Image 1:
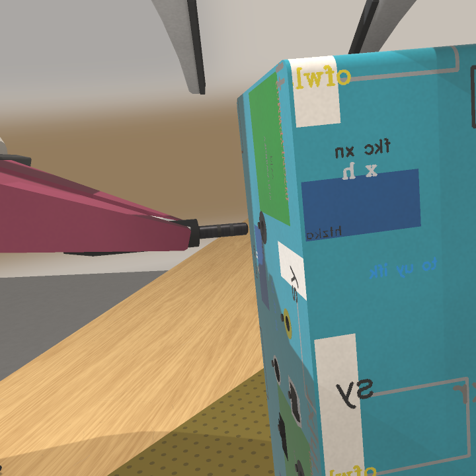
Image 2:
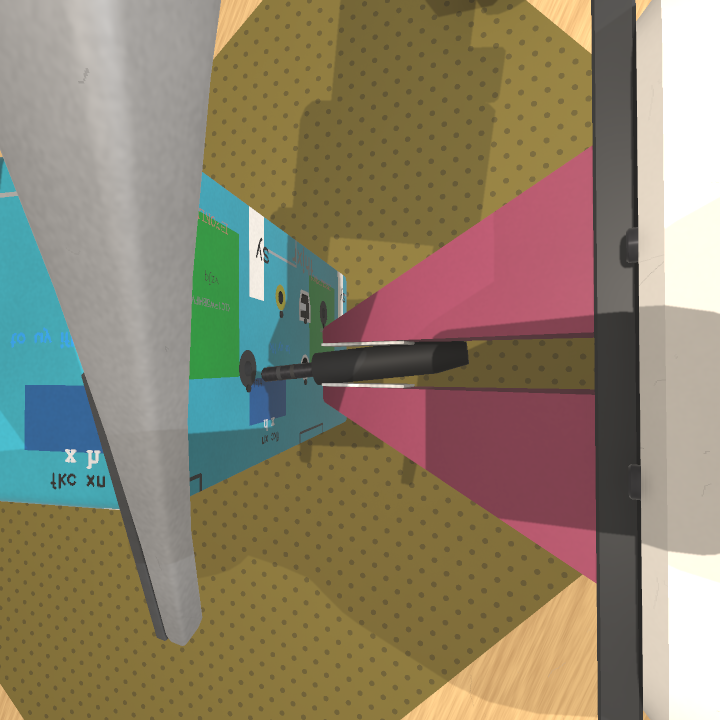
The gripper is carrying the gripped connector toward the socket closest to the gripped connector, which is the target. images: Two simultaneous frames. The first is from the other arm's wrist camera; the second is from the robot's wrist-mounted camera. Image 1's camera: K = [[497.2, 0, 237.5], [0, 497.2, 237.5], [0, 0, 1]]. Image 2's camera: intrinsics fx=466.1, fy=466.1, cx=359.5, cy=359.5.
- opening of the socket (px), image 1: (263, 227)
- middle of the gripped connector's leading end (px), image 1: (247, 228)
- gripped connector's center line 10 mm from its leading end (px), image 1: (211, 231)
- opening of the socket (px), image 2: (247, 368)
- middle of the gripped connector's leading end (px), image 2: (263, 374)
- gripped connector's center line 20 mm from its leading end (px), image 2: (341, 366)
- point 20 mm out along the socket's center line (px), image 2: (326, 368)
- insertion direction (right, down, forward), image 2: [-0.98, 0.01, 0.22]
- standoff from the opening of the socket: 4.2 mm
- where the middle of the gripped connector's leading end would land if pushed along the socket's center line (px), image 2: (247, 374)
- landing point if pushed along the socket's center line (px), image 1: (261, 226)
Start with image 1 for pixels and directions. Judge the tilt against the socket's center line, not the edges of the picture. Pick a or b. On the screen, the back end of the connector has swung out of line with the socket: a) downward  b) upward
b
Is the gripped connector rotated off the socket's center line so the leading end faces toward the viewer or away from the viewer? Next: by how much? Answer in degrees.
6.1 deg away
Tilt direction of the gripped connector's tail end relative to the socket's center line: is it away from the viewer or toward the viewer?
toward
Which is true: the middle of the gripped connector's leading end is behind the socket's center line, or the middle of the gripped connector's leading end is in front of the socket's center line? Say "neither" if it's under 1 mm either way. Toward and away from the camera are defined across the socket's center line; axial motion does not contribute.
behind
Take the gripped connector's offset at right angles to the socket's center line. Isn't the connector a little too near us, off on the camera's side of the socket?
No
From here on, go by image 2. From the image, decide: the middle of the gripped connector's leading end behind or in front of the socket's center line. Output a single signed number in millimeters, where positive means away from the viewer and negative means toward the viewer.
-0.1
